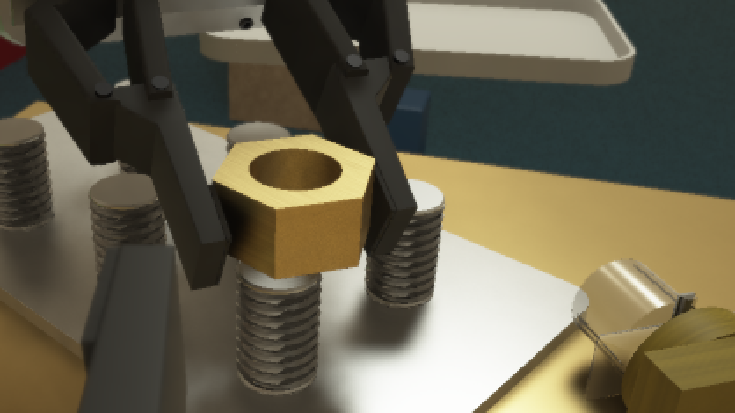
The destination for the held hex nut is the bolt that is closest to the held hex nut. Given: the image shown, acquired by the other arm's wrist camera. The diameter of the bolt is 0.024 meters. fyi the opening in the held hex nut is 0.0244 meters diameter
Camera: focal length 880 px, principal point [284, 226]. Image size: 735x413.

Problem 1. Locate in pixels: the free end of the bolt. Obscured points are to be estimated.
[278, 266]
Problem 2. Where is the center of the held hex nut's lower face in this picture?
[293, 236]
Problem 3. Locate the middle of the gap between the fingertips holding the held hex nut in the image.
[304, 248]
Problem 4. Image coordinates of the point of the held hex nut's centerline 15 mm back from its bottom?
[295, 187]
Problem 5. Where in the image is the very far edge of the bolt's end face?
[279, 246]
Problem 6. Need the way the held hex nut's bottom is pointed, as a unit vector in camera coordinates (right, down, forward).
[-0.02, 0.87, 0.50]
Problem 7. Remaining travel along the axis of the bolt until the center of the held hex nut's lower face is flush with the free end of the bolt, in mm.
7 mm
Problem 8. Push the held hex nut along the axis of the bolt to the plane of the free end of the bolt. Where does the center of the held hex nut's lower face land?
[293, 259]
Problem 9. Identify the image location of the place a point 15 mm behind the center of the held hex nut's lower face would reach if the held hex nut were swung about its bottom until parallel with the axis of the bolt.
[295, 187]
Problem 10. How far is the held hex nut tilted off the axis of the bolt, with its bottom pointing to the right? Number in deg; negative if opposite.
0
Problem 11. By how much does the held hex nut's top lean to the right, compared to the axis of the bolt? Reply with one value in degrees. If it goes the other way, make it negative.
0
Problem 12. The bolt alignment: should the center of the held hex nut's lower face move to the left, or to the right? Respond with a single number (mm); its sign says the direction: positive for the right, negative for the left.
-4
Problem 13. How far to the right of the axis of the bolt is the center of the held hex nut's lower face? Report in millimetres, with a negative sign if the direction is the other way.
4
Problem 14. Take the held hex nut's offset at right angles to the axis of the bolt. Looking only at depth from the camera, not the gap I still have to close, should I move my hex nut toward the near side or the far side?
Toward the near side.
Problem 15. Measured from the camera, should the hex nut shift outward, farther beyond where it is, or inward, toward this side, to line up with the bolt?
Inward
